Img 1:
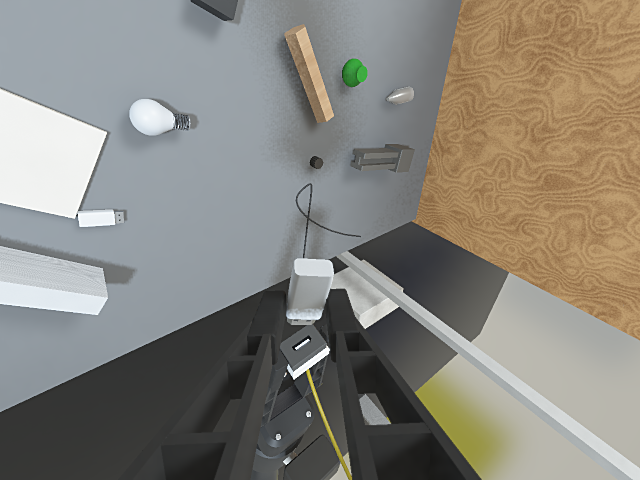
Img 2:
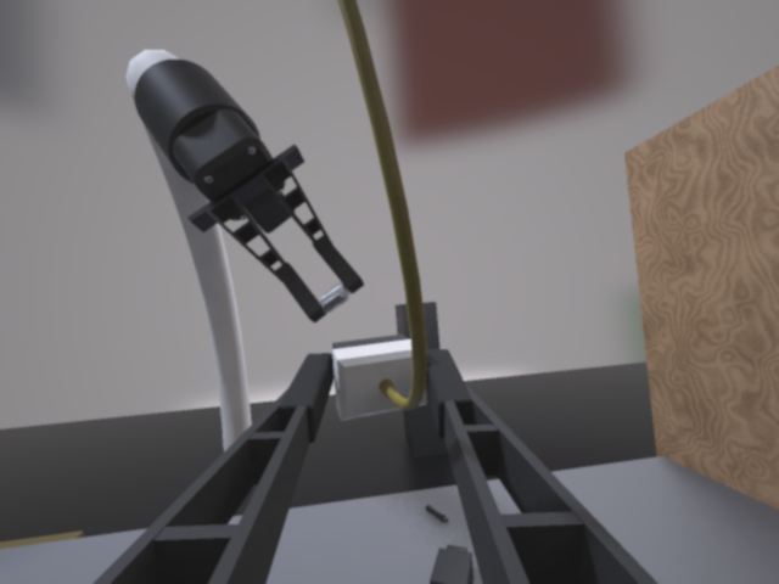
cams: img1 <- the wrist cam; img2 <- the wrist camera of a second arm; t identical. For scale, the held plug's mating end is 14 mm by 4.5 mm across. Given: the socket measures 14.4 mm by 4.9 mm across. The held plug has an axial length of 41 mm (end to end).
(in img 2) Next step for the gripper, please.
Swing the held plug's back end 13° to the left, pivoting on its tip. Roll it 32° anticlockwise, as seen from its back end. Move the held plug 4.6 mm to the right and 10.1 mm toward the bottom of the picture. Then slide it straight in.
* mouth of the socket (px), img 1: [302, 343]
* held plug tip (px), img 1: [300, 321]
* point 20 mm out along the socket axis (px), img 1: [301, 333]
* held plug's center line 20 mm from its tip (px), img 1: [306, 297]
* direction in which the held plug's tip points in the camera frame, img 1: [-0.18, 0.72, 0.67]
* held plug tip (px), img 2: [332, 303]
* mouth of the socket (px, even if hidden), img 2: [368, 360]
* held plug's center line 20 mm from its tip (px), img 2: [335, 296]
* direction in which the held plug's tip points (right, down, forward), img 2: [0.07, 0.17, -0.98]
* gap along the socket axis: 64.8 mm
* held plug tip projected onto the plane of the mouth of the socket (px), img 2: [357, 337]
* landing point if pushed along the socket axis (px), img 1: [305, 359]
